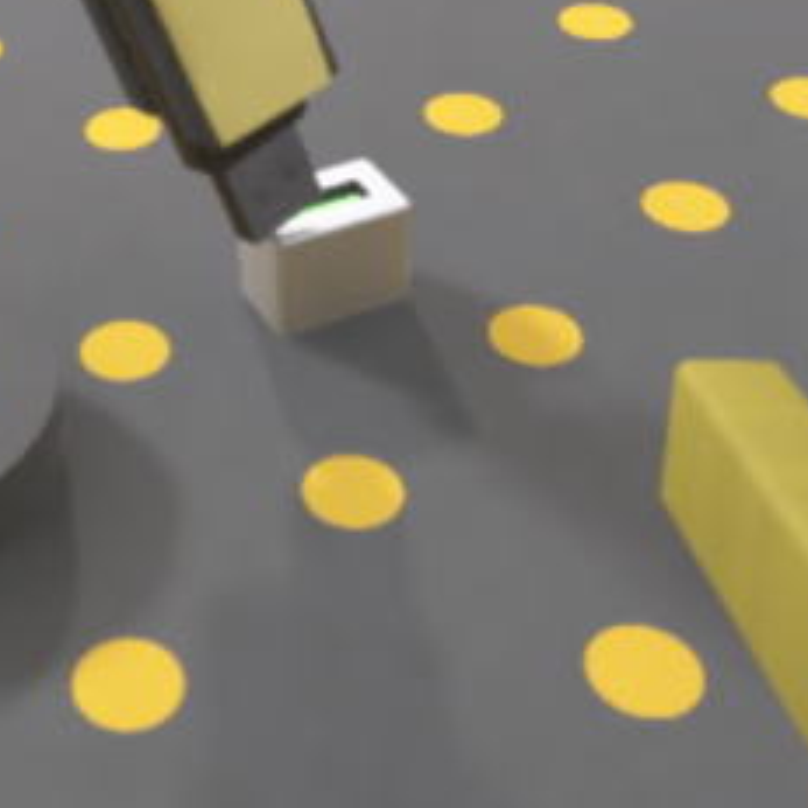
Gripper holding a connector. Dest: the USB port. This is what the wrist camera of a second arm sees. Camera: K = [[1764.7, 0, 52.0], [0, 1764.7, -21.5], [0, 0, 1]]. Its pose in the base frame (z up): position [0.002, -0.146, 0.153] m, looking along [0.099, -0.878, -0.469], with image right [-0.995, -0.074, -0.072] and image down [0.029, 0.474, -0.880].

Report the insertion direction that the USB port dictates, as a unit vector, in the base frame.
[0.00, 0.00, -1.00]

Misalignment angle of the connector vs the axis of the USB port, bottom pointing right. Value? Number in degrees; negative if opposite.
21

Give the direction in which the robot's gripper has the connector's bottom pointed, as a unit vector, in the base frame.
[-0.35, 0.12, -0.93]

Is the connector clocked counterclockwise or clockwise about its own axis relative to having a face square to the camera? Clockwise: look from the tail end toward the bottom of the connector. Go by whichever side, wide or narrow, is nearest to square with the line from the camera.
counterclockwise

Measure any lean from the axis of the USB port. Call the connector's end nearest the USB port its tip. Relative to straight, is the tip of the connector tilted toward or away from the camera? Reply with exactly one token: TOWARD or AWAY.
TOWARD

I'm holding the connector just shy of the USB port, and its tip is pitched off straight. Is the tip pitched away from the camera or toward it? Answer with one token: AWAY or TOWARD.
TOWARD

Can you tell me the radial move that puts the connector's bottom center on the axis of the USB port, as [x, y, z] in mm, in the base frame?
[-5.7, -6.7, 0.0]

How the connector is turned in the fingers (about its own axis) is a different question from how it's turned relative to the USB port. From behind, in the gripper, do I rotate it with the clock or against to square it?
with

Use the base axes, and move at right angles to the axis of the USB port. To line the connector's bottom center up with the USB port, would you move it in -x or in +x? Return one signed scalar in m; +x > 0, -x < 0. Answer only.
-0.0057

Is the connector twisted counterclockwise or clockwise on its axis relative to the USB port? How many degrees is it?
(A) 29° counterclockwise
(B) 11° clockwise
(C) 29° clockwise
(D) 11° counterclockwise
D

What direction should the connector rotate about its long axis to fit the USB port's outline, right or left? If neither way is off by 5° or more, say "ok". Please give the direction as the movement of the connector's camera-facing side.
left

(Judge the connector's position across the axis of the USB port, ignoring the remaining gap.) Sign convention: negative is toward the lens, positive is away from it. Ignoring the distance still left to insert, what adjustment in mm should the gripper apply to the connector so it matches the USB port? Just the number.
6.9

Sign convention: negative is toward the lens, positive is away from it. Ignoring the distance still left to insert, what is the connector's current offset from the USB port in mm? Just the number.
-6.9

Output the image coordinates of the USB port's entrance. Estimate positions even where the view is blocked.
[323, 199]

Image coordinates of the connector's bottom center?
[282, 217]

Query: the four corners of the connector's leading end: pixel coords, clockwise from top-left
[237, 239], [306, 189], [327, 196], [256, 247]

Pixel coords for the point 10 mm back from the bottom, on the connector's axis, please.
[253, 152]

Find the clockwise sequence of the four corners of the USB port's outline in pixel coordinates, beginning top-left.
[273, 201], [356, 177], [374, 196], [290, 221]

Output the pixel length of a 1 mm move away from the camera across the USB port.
4.4

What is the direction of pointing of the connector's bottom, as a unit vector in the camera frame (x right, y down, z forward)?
[0.41, 0.87, 0.29]

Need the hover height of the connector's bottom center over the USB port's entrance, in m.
0.0019 m

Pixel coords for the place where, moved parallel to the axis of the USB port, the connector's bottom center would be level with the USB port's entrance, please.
[282, 230]
